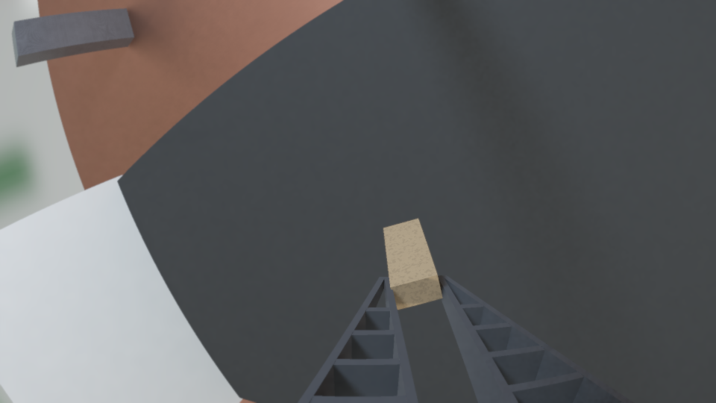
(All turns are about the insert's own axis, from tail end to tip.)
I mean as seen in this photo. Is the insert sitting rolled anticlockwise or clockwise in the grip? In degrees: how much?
17° anticlockwise
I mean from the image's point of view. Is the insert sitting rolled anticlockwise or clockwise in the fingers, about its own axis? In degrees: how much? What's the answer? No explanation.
17° anticlockwise
